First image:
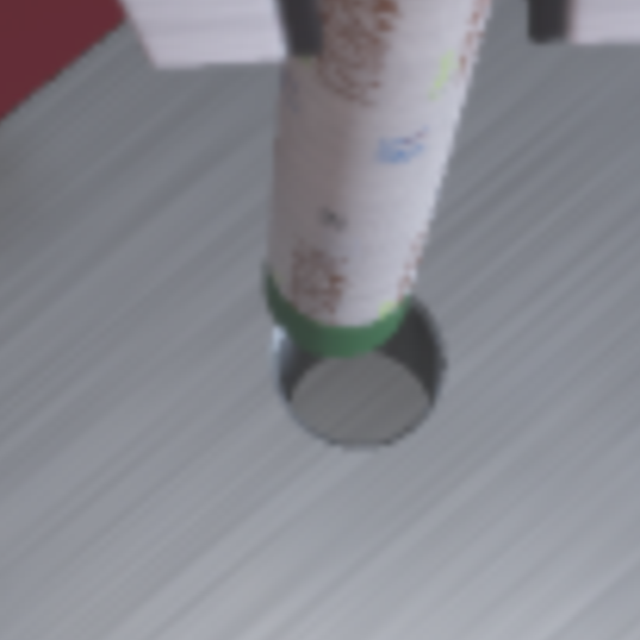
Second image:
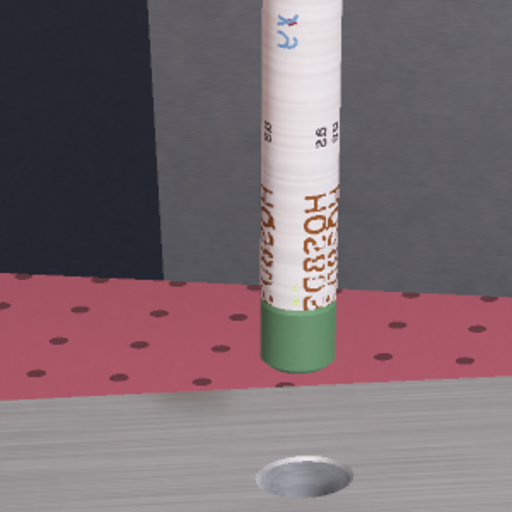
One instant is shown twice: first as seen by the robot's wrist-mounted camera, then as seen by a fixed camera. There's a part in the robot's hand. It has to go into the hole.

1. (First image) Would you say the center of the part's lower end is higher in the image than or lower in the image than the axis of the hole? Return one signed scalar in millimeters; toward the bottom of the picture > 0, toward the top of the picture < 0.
-2

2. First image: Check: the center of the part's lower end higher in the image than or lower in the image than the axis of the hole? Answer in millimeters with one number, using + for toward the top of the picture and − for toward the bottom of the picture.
2

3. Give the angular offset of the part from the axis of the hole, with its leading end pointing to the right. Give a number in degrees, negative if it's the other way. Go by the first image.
-3

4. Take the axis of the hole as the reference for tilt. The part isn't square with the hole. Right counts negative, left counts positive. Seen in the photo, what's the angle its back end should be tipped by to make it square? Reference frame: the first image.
3°

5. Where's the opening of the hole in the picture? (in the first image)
[358, 361]

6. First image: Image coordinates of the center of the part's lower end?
[335, 289]

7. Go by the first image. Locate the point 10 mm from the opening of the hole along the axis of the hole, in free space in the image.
[357, 335]

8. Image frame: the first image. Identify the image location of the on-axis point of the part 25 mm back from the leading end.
[350, 205]

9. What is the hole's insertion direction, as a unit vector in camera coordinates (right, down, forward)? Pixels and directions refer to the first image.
[-0.11, 0.04, 0.99]

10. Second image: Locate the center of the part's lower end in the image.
[297, 360]

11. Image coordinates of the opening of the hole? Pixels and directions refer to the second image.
[304, 476]

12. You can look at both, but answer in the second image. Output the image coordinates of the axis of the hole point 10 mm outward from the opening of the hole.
[302, 421]

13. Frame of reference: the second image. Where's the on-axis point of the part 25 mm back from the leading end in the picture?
[299, 219]

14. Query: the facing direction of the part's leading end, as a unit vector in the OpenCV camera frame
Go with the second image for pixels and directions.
[-0.07, 0.89, 0.44]

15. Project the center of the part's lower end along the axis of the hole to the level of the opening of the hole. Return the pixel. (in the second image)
[302, 471]

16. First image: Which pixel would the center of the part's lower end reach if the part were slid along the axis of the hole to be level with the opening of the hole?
[339, 344]

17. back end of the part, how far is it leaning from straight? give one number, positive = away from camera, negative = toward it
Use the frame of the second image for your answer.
-2°

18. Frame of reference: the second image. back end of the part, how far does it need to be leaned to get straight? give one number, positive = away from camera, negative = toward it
+2°
